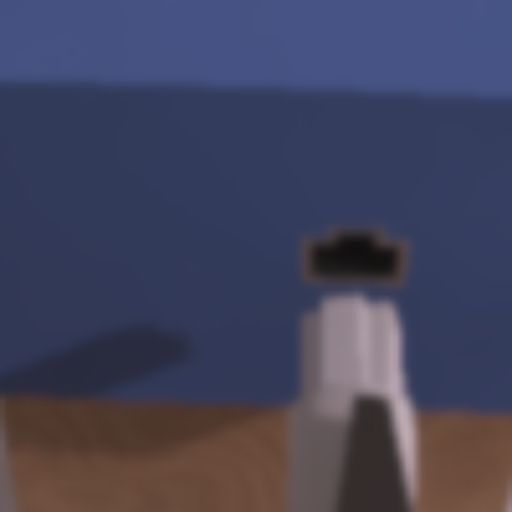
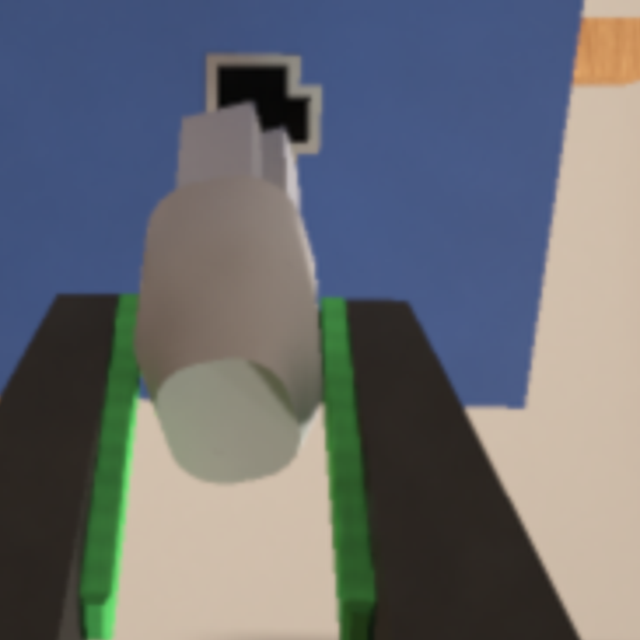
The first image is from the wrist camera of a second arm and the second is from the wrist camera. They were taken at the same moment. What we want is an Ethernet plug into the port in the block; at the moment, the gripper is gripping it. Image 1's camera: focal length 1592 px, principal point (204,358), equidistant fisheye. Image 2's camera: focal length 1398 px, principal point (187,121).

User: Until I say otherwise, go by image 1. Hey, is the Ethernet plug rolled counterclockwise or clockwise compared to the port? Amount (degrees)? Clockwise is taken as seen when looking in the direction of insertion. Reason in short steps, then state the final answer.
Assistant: Across its tip, its midline runs from (308,328) to (394,316)
Matched to the port, that would run from (307,320) to (395,324)
So it's rolled about 16° counterclockwise
Answer: counterclockwise, 16°
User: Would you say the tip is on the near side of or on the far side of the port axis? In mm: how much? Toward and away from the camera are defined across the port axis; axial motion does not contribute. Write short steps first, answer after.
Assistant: Image 1: tip at (351,322), port at (354,261)
Image 2: tip at (233,162), port at (251,118)
Let g be the gap along the axis, d the offset away from image 1's camera, and s the offset to the right in image 1
s ≈ -0.5 mm
In image 1 it looks 8.0 mm out along the axis: 0.74 g + 0.67 d = 8.0
In image 2 it looks -1.7 mm across the axis (right is positive): -1.0 d + 0.04 s = -1.7
Solving: g = 9.3 mm, d = 1.7 mm
Answer: far side, 1.7 mm
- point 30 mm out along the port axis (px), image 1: (355,443)
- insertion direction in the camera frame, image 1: [0.05, -0.78, 0.62]
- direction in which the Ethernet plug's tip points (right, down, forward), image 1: [0.05, -0.78, 0.62]
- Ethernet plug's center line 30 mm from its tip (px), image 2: (229,364)
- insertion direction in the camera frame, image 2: [0.04, -0.48, 0.88]
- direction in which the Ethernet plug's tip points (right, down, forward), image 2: [0.04, -0.48, 0.88]
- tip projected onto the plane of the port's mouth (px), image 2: (234,115)
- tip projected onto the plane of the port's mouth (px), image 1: (351,270)
